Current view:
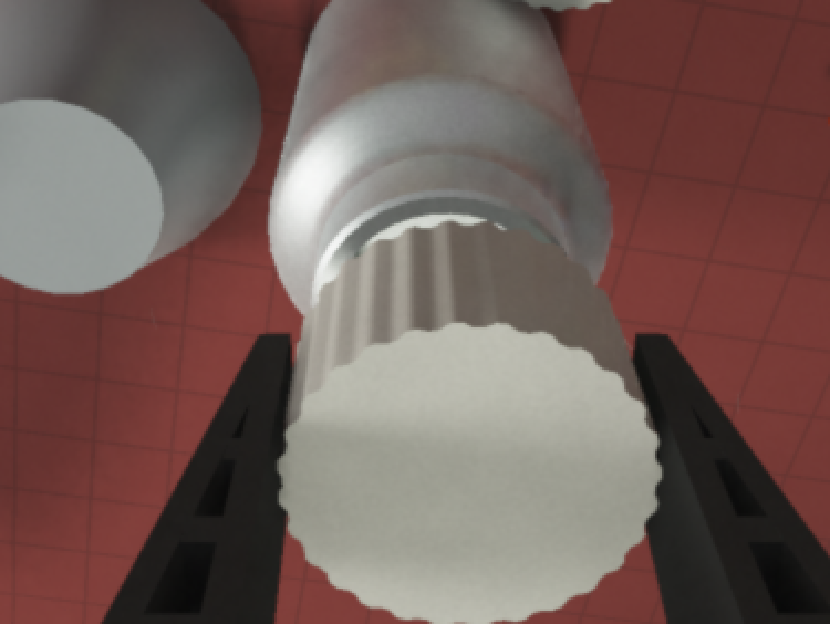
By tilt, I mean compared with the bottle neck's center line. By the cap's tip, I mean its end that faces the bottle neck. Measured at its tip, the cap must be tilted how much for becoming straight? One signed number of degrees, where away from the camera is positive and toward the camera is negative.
-2.4°
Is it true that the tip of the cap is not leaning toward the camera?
Yes
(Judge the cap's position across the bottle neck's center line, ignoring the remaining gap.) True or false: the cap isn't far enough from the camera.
True
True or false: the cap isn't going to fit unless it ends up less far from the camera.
False
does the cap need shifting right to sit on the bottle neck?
no
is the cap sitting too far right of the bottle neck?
yes
